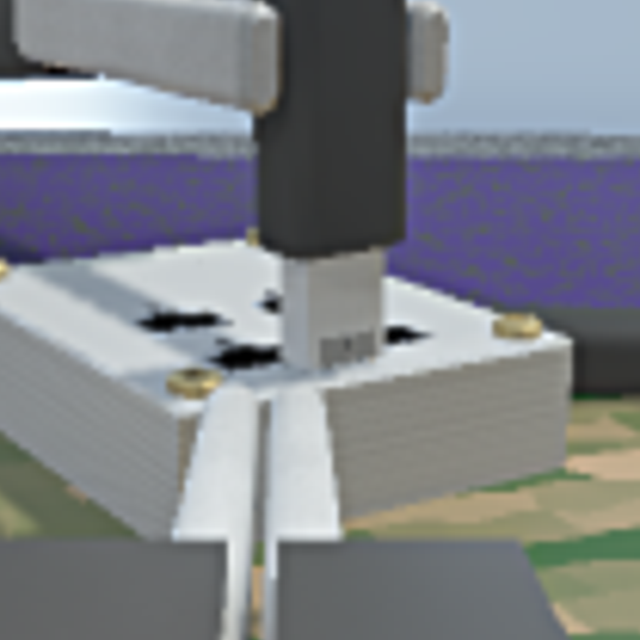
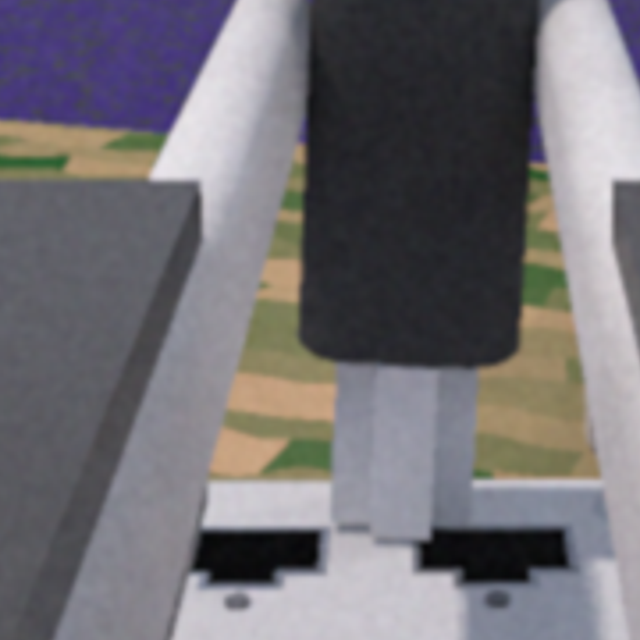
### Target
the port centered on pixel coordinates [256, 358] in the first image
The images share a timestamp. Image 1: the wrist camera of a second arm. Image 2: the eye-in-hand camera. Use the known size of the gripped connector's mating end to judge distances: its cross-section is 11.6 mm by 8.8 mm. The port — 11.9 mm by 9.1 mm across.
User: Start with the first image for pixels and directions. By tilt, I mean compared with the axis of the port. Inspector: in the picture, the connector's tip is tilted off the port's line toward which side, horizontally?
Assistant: Right

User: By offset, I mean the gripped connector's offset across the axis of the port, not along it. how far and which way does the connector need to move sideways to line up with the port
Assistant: 9.8 mm left

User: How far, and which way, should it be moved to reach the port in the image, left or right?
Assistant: 9.8 mm left

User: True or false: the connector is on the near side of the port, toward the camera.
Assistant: True

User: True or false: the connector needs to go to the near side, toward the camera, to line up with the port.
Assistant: False

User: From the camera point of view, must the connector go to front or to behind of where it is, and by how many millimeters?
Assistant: To behind, 0.9 mm
